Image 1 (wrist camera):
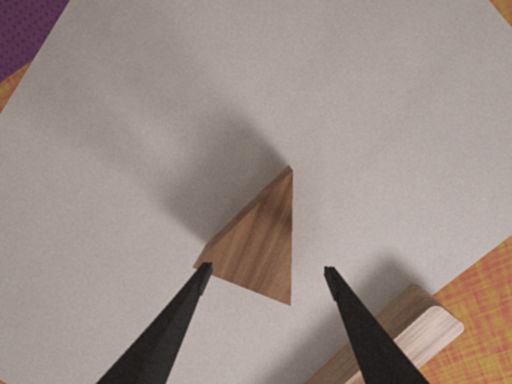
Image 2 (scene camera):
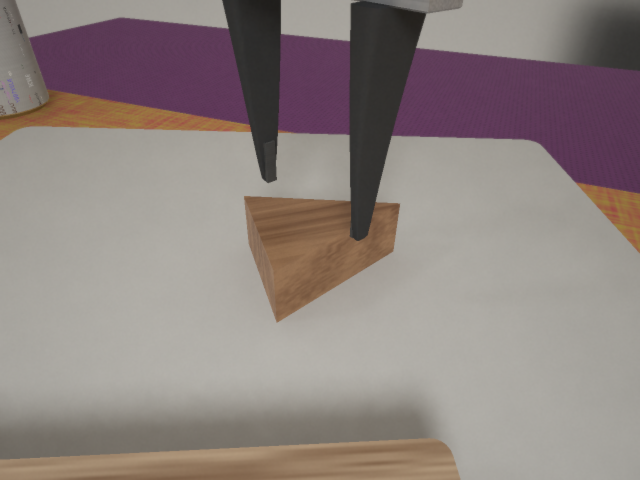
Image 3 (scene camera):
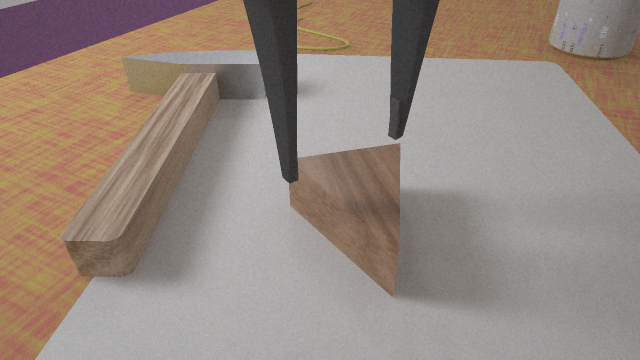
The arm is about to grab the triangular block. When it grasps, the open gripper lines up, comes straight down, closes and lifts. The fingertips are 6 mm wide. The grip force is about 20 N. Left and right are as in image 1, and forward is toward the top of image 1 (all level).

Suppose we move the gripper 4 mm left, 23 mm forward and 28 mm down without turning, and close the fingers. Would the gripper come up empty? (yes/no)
no
